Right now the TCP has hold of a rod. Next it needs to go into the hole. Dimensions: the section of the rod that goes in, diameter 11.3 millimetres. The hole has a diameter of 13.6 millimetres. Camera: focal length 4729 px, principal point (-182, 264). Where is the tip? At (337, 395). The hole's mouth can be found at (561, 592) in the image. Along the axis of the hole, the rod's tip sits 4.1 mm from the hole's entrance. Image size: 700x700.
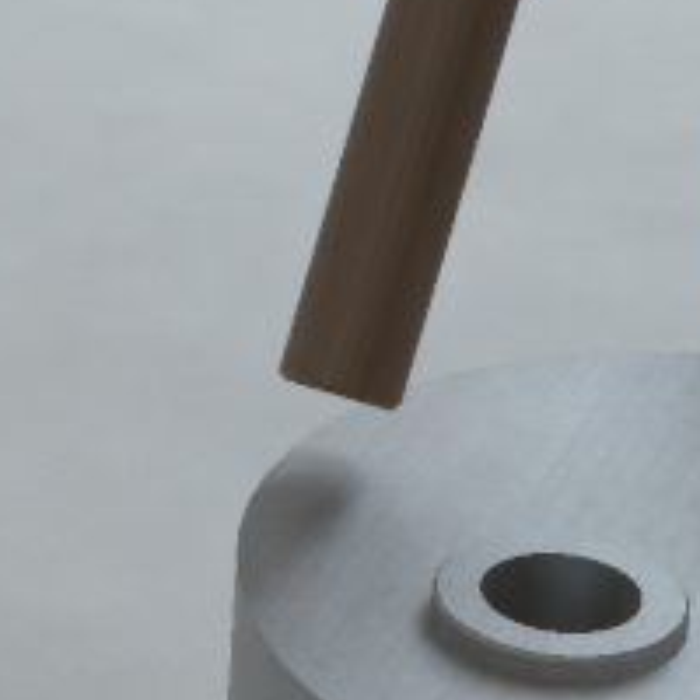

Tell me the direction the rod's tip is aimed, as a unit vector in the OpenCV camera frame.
[-0.28, 0.96, -0.01]
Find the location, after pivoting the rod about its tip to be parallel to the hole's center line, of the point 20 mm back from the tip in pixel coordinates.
(351, 190)
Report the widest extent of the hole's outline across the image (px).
163 px
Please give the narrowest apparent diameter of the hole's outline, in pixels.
79 px
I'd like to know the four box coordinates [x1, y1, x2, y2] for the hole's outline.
[480, 553, 642, 633]
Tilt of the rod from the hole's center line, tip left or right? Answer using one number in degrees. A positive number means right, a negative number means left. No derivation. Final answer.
-11.5
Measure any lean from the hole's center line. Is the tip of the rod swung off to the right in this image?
No.
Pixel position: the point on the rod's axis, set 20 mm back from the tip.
(400, 178)
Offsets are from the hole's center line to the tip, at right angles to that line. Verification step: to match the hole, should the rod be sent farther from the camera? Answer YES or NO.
NO
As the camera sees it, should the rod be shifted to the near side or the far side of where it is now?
the near side
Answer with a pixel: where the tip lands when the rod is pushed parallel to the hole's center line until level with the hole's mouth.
(334, 436)
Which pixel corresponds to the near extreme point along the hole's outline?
(559, 633)
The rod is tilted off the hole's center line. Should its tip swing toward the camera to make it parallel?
No
